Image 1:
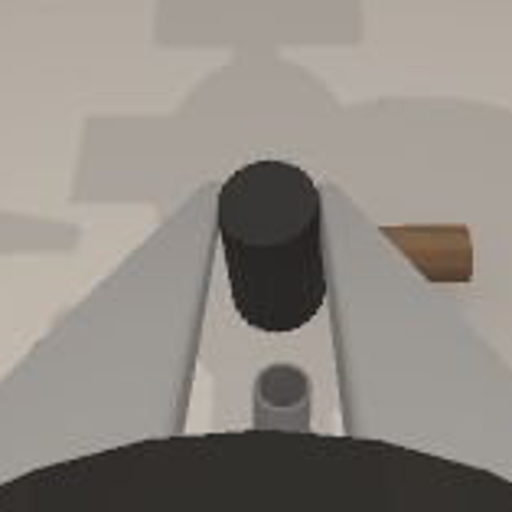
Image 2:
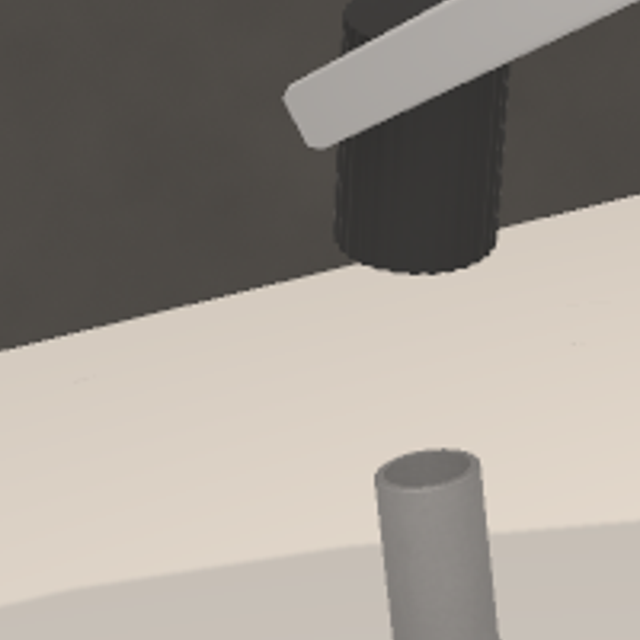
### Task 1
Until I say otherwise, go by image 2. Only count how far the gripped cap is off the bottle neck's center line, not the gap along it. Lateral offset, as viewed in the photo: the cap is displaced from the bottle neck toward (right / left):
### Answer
Right
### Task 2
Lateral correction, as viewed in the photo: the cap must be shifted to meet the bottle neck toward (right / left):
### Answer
Left
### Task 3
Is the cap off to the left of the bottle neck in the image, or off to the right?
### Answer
It's off to the right.
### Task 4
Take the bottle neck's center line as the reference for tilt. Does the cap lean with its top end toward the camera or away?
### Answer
toward
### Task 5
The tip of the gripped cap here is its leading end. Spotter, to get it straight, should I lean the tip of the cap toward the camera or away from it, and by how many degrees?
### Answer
Toward the camera, 12°
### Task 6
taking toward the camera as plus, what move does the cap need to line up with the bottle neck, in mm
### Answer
-2.5 mm
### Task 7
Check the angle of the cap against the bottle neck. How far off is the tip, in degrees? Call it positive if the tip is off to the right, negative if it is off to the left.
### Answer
-8°
